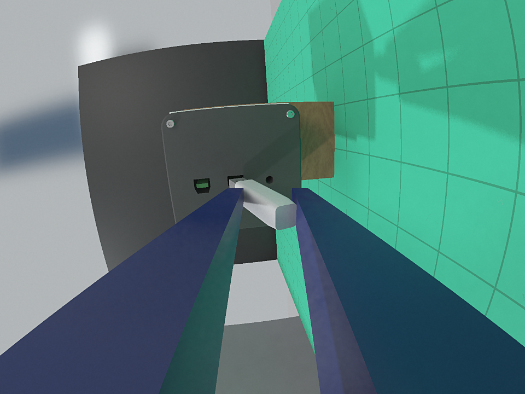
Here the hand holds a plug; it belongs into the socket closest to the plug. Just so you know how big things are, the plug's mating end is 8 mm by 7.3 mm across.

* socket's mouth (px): (235, 182)
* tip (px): (236, 185)
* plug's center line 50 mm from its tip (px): (284, 215)
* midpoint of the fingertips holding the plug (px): (267, 194)
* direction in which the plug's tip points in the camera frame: [-0.46, -0.26, 0.85]
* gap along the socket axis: 1.4 mm
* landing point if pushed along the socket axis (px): (236, 184)

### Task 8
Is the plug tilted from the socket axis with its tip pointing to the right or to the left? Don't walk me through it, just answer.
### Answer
left

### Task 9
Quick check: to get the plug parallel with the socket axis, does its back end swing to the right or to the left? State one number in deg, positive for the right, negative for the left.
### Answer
-19

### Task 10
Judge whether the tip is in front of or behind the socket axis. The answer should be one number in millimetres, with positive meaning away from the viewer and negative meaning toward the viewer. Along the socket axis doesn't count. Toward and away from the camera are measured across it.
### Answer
0.8
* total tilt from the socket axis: 19°
